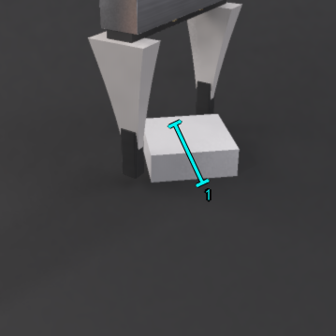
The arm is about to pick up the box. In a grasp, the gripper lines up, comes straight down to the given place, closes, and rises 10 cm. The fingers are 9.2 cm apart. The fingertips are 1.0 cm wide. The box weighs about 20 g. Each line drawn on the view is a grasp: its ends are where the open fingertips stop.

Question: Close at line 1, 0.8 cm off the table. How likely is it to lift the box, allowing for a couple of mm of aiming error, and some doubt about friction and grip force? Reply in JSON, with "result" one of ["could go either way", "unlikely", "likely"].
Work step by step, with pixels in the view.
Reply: Open fingertips: (174, 123) and (202, 182)
Way in: clear.
The fingers overlap it by 1.3 cm from their tips.
Width at the pads: 5.8 cm
Once gripped, the pads press on it head-on.
Weight: about 20 g
Center of mass: (186, 145), 0.0 cm horizontally from the middle of where it's gripped
The pads can hold that.
Answer: {"result": "likely"}
